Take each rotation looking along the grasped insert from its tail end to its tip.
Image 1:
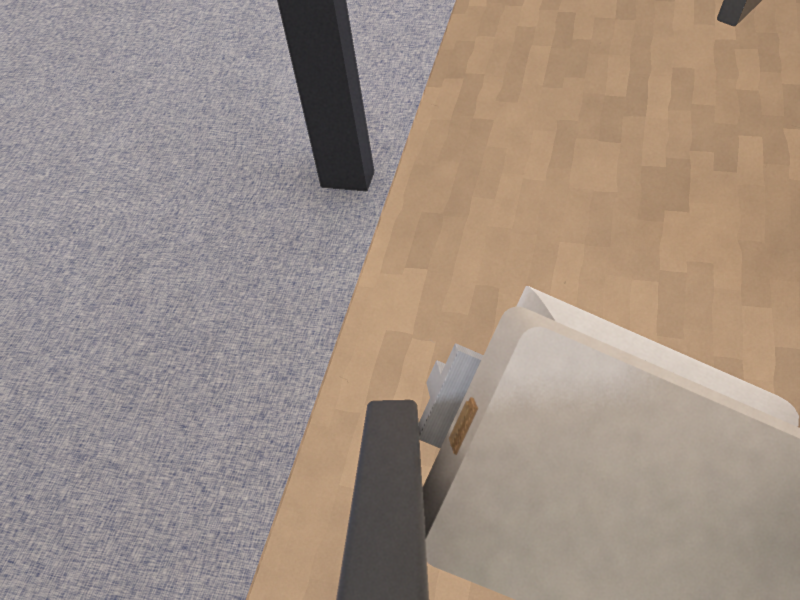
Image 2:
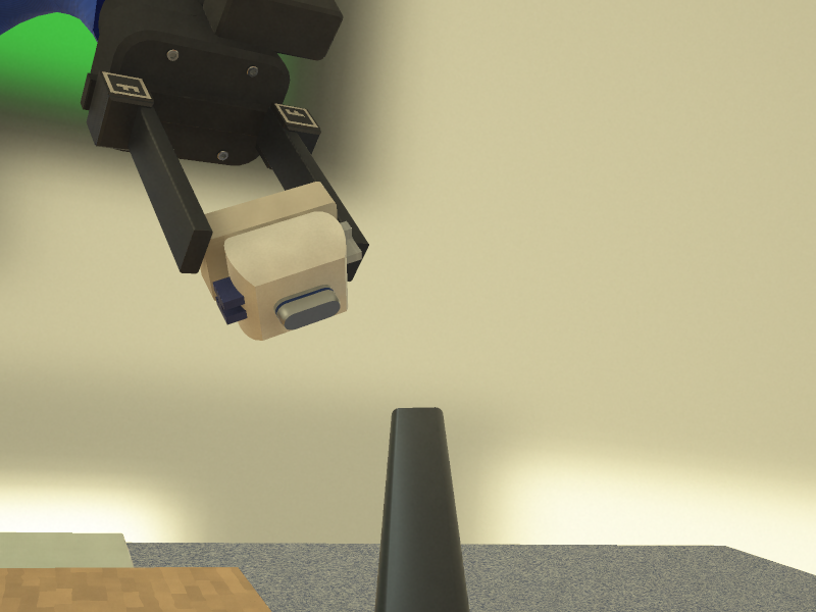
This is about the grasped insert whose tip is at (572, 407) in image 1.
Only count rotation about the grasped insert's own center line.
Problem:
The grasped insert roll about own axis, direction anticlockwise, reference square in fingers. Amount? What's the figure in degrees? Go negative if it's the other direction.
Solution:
-25
